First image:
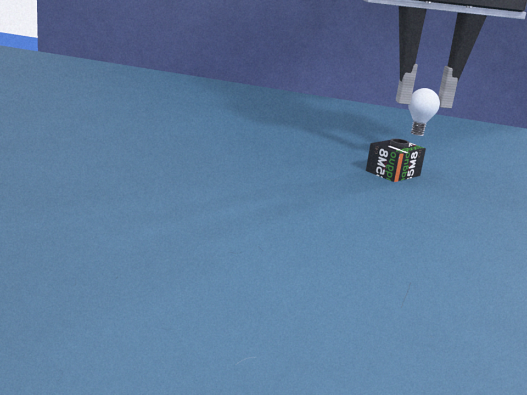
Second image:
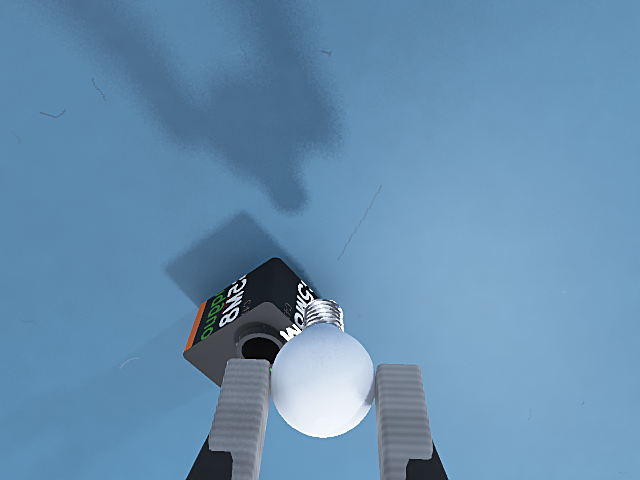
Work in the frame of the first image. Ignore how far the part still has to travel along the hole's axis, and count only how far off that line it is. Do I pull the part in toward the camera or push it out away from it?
Pull it in toward the camera, 24.1 mm.
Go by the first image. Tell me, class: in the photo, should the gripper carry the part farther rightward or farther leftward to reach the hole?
It should carry it farther leftward.
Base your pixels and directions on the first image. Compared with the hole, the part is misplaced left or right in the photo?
Right
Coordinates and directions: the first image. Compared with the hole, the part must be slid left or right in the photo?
Left
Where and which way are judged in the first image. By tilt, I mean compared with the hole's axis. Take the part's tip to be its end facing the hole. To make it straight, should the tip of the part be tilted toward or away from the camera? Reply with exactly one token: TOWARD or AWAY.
AWAY
